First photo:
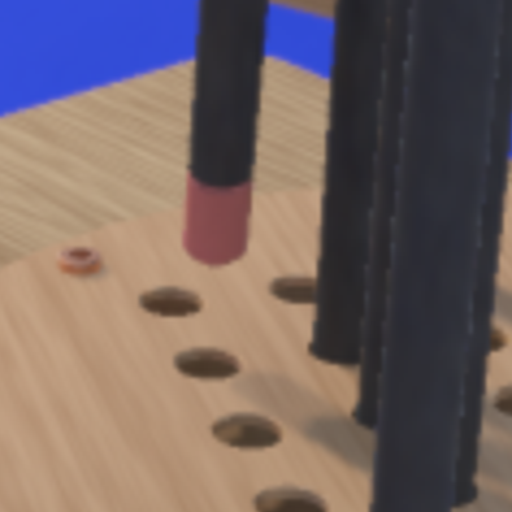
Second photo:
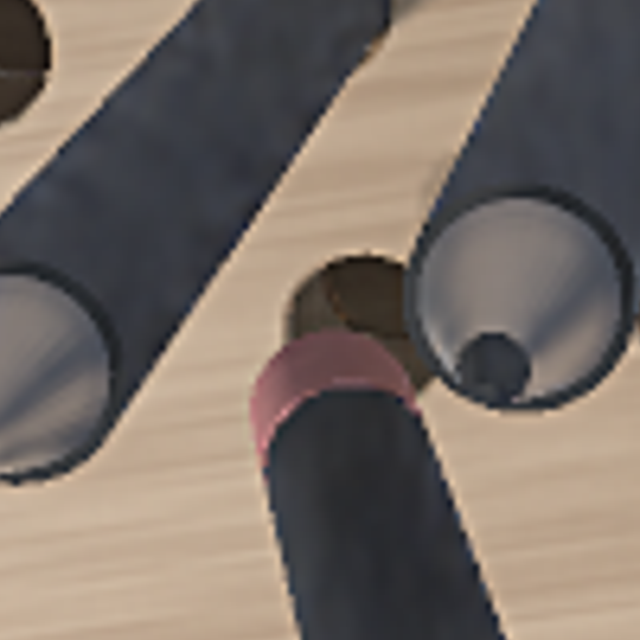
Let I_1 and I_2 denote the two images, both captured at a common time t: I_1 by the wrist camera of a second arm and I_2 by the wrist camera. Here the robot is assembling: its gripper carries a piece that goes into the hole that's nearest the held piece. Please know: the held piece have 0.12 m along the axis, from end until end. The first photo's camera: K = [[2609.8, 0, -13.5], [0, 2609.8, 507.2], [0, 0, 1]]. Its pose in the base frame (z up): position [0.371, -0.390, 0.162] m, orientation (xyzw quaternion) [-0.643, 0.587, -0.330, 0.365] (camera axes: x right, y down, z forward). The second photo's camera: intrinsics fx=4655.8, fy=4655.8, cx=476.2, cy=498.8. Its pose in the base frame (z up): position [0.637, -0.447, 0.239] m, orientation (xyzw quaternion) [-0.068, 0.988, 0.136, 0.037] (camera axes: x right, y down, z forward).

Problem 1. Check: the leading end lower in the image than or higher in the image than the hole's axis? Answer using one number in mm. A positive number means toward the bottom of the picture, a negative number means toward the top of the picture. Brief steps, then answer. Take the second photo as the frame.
Leading end at (330, 405), hole at (367, 335)
Gap along the axis ≈ 15.0 mm
Pushed straight in, it lands at (367, 333)
Its miss has a component of 1.9 px toward the top of the picture
Scale that way ≈ 19.31 px/mm
Offset = 1.9 / 19.31 = 0.1 mm
Answer: -0.1

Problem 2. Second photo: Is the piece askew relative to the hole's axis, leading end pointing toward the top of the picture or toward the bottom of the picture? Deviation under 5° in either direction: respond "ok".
ok

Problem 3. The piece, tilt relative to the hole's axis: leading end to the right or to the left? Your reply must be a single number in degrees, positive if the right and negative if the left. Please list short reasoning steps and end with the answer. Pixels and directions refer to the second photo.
Leading end at (330, 405)
30 mm back along its center line: (383, 582)
If it were straight, that would be at (242, 583)
The difference has a component of 139.7 px to the right
At about 24.14 px/mm, that's 139.7 / 24.14 = 5.8 mm
Its tail end leans asin(5.8 / 30) = 11° that way, so its leading end points to the left
Answer: -11
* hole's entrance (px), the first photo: (208, 362)
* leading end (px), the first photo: (214, 251)
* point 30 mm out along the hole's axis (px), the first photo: (218, 135)
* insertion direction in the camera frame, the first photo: [0.00, 0.86, 0.52]
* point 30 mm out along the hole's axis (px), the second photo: (289, 490)
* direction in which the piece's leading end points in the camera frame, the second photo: [-0.10, -0.26, 0.96]
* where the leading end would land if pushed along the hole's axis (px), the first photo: (209, 362)
